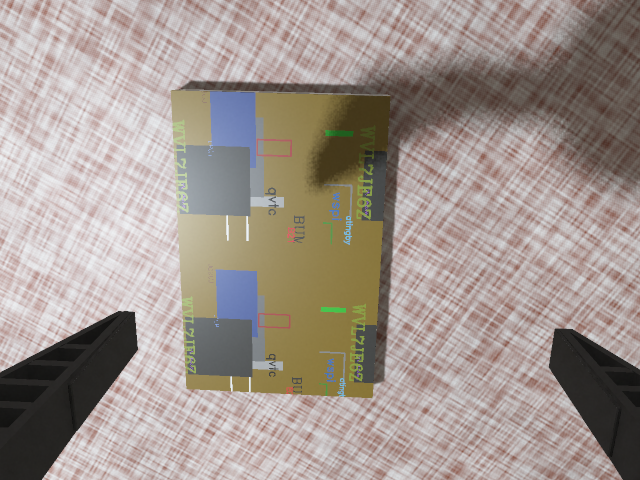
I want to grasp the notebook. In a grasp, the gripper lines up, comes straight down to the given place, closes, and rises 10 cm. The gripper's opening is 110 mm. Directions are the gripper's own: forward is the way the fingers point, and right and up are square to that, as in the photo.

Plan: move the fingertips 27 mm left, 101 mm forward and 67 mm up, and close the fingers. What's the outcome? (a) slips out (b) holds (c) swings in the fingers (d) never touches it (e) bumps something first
d

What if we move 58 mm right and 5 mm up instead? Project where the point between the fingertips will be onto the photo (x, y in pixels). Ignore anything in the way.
(566, 332)

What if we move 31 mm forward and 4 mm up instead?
(342, 280)

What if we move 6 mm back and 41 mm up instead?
(345, 194)

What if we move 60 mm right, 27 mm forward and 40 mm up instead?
(554, 178)
